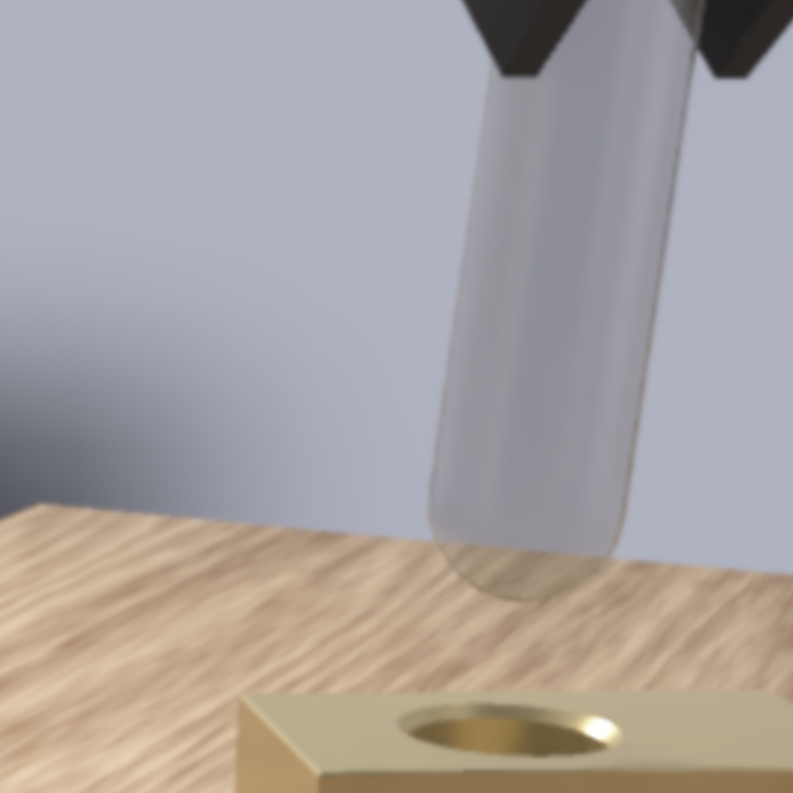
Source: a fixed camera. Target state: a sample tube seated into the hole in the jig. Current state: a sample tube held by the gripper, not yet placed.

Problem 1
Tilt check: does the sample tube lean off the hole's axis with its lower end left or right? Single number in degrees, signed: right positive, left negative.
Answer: -5
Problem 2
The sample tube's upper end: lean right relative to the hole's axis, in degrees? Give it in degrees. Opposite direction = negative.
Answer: +5
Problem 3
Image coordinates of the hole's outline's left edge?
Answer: [408, 722]
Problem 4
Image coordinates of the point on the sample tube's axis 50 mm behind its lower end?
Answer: [567, 227]
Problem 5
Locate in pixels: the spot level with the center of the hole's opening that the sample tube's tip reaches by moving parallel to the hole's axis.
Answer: [505, 725]
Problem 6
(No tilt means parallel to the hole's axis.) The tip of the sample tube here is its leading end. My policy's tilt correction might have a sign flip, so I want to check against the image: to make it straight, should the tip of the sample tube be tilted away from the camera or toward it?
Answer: The tip should be tilted away from the camera.
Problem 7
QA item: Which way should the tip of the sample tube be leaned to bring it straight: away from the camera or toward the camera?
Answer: The tip should be leaned 3° away from the camera.
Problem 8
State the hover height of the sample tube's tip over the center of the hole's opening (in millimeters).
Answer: 17.4 mm
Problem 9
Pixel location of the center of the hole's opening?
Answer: [508, 729]
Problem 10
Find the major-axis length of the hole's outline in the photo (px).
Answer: 201 px
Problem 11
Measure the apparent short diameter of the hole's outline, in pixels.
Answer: 45 px
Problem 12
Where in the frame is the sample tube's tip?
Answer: [512, 599]
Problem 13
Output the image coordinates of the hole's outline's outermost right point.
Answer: [610, 735]
